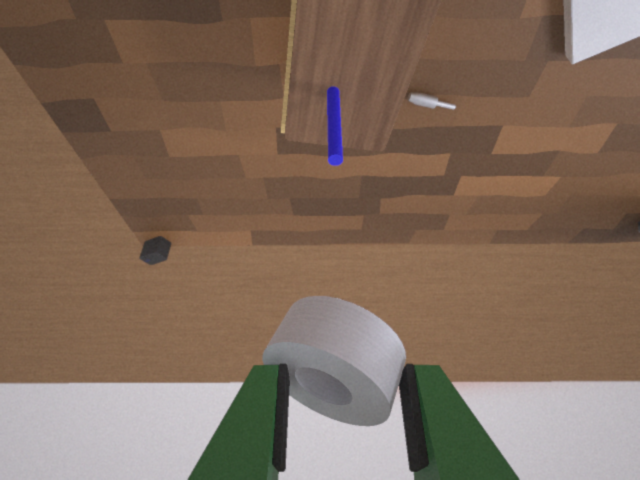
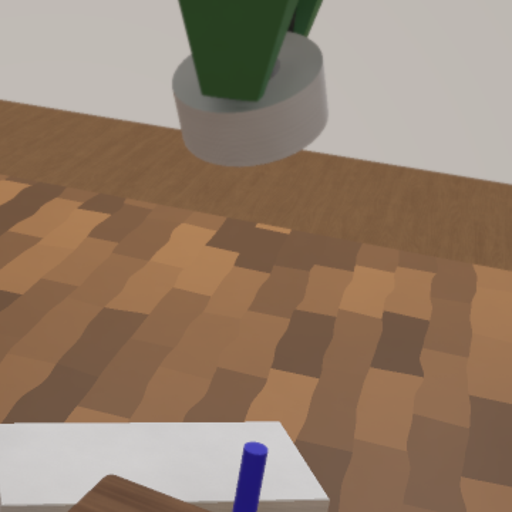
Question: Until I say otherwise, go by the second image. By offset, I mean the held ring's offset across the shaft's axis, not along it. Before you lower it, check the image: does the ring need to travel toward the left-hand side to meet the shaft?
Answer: No
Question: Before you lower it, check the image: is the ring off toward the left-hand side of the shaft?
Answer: Yes
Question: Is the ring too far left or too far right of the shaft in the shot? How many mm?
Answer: Left, 15 mm
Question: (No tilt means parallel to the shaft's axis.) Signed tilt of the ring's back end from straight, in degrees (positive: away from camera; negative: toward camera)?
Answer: -22°
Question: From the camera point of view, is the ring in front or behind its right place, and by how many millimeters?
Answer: Behind, 2 mm
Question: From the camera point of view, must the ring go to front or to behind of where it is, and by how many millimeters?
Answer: To front, 2 mm
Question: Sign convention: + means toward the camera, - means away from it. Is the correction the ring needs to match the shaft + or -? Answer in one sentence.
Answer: The correction is +.
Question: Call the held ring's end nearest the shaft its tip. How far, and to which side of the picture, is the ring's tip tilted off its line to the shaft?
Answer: 14° to the right
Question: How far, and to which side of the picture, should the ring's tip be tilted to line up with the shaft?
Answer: 14° to the left
